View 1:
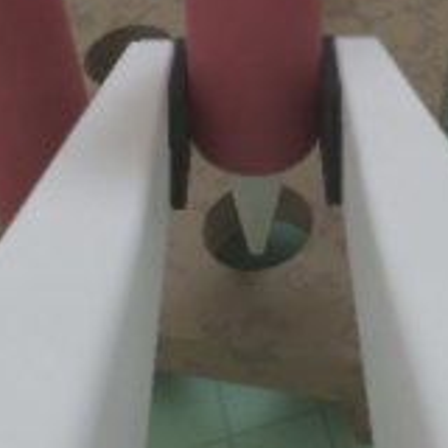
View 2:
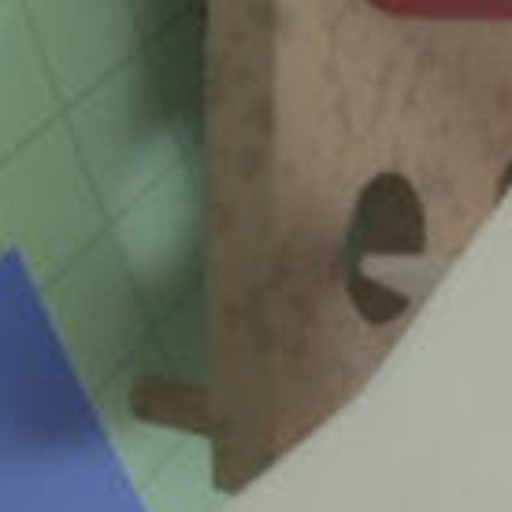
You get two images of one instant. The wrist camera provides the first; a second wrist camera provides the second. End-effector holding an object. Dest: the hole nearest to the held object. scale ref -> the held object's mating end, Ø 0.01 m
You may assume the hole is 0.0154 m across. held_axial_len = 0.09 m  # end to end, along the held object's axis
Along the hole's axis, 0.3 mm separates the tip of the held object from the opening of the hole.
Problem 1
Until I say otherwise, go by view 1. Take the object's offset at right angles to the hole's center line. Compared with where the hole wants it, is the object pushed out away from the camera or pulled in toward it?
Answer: Pulled in

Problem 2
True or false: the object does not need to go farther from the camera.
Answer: False
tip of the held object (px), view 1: (256, 248)
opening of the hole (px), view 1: (257, 224)
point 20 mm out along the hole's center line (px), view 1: (237, 115)
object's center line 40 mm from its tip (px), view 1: (253, 11)
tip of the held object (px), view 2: (366, 265)
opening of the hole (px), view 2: (386, 247)
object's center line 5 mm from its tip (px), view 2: (411, 276)
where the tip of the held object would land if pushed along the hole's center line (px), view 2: (363, 264)
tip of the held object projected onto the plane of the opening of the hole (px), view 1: (257, 250)

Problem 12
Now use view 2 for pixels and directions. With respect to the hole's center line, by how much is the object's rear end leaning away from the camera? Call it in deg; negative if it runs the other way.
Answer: 3.3
